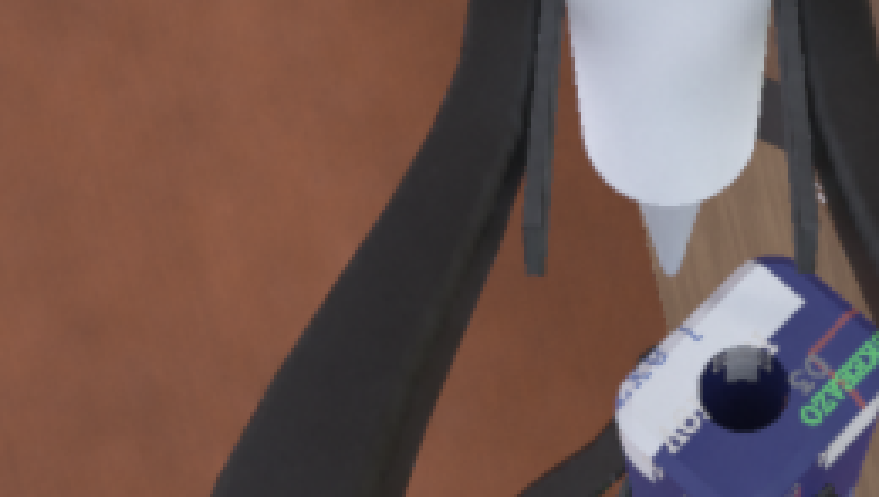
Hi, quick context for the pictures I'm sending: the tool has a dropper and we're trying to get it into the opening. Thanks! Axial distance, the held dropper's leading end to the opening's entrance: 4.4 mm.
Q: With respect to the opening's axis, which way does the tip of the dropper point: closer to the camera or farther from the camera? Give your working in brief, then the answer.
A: Tip at [670, 267]
50 mm back along its center line: [669, 113]
If it were straight, that would be at [657, 87]
The difference has a component of 25.7 px closer to the camera
At about 8.47 px/mm, that's 25.7 / 8.47 = 3.0 mm
Its rear end leans asin(3.0 / 50) = 3° that way, so its tip points farther from the camera
Answer: farther
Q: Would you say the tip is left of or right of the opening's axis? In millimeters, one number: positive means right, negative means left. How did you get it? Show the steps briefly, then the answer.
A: Tip at [670, 267], opening at [743, 388]
Gap along the axis ≈ 4.4 mm
Pushed straight in, it lands at [671, 279]
Its miss has a component of 70.1 px left
Scale that way ≈ 7.56 px/mm
Offset = 70.1 / 7.56 = 9.3 mm
Answer: -9.3
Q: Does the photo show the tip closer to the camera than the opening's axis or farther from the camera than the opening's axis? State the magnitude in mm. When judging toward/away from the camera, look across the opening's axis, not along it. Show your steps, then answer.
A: Tip at [670, 267], opening at [743, 388]
Gap along the axis ≈ 4.4 mm
Pushed straight in, it lands at [671, 279]
Its miss has a component of 111.0 px farther from the camera
Scale that way ≈ 7.07 px/mm
Offset = 111.0 / 7.07 = 15.7 mm
Answer: farther, 15.7 mm
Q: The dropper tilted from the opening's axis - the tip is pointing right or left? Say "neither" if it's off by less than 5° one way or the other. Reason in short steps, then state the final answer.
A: Tip at [670, 267]
50 mm back along its center line: [669, 113]
If it were straight, that would be at [657, 87]
The difference has a component of 11.6 px right
At about 9.58 px/mm, that's 11.6 / 9.58 = 1.2 mm
Its rear end leans asin(1.2 / 50) = 1° that way, so its tip points left
Answer: neither
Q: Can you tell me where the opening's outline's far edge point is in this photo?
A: [742, 345]
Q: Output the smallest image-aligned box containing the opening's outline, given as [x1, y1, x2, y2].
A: [697, 345, 790, 433]
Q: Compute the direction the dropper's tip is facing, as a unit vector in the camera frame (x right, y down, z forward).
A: [0.01, 0.46, 0.89]
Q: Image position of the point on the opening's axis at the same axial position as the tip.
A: [744, 378]
